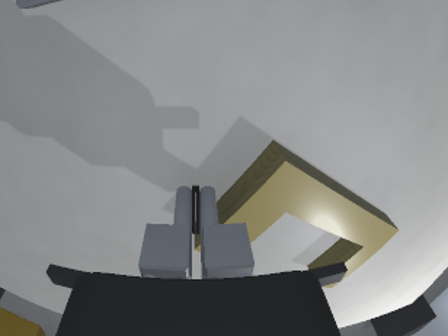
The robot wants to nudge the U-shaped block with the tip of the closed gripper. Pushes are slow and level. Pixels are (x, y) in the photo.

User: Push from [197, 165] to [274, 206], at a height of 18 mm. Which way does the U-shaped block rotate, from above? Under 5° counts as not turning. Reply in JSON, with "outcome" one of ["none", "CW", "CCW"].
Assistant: {"outcome": "none"}
